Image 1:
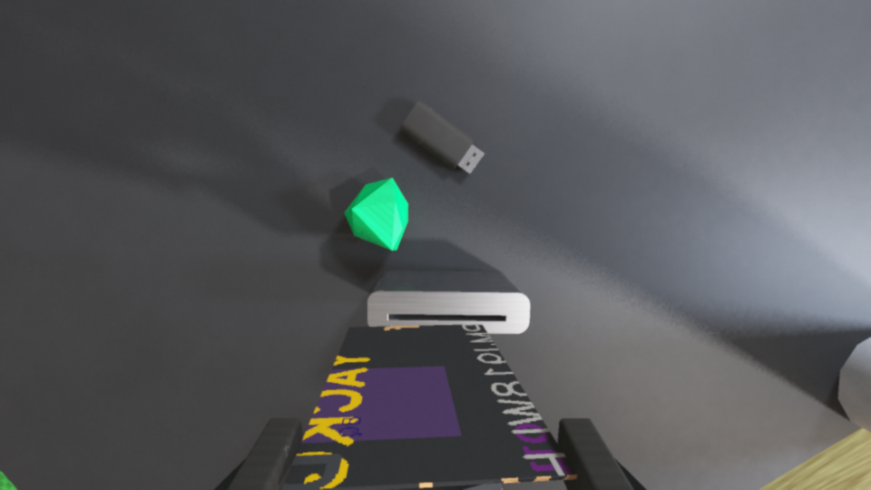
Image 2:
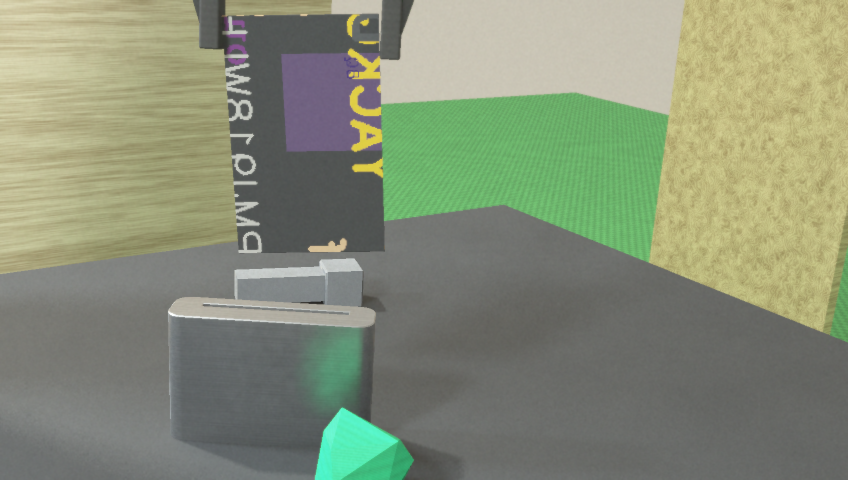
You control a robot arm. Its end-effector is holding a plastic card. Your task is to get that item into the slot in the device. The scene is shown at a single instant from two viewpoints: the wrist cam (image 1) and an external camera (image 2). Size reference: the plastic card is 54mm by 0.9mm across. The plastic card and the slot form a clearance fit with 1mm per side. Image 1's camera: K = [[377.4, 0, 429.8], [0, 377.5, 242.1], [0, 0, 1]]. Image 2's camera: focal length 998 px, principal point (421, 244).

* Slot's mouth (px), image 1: (447, 317)
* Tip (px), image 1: (416, 326)
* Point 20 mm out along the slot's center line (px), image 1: (449, 332)
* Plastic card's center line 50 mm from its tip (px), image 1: (423, 387)
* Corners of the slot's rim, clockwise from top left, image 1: (388, 314), (505, 315), (505, 321), (388, 320)
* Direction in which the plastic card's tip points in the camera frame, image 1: [-0.07, -0.12, 0.99]
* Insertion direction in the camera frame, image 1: [0.00, -0.12, 0.99]
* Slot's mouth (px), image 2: (276, 308)
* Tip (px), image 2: (311, 252)
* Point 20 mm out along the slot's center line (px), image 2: (276, 259)
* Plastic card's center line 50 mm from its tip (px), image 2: (305, 118)
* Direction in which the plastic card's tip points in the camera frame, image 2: [0.01, 0.95, 0.31]
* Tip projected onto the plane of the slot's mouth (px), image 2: (310, 315)
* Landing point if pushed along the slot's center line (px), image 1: (418, 308)

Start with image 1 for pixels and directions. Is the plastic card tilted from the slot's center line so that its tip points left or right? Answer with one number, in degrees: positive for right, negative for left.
-4.1

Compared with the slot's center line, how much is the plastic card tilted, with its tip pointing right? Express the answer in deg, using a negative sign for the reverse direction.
-4.1

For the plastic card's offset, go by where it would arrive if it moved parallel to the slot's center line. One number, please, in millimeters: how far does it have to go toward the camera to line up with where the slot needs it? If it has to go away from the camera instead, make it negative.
-4.9 mm

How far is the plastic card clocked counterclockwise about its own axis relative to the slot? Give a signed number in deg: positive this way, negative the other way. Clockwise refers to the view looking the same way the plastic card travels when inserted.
0.7

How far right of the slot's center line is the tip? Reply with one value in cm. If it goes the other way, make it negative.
-1.35

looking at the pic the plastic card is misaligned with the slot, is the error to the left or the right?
to the left

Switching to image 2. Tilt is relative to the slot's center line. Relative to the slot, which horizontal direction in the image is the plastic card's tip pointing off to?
Right

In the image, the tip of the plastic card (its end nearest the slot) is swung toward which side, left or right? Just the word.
right
